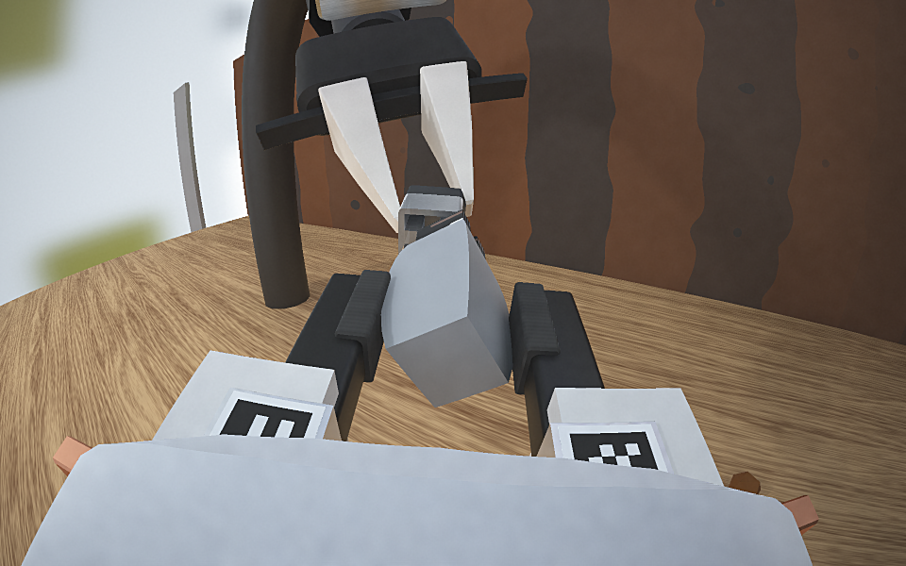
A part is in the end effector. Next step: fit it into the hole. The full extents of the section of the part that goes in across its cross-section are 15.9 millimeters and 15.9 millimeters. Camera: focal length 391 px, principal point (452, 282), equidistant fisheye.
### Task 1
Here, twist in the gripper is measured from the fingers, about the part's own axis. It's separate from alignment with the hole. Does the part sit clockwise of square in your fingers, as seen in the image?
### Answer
No

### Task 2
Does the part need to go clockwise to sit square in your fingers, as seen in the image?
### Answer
Yes

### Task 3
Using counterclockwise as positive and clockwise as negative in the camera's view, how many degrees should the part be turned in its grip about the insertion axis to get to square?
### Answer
-31°

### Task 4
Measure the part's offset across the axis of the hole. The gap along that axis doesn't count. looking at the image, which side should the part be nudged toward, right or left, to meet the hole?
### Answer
left

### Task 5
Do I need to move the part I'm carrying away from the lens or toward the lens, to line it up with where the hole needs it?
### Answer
I need to move it away from the lens.

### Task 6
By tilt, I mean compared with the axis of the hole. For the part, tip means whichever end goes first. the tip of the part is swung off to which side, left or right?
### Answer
left

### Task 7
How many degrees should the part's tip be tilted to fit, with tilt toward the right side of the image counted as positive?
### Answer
2°

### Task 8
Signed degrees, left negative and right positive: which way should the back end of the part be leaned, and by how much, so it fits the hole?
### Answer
-2°

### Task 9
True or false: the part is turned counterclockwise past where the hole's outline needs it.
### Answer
True

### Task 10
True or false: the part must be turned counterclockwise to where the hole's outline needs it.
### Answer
False

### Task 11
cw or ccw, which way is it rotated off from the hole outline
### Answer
ccw
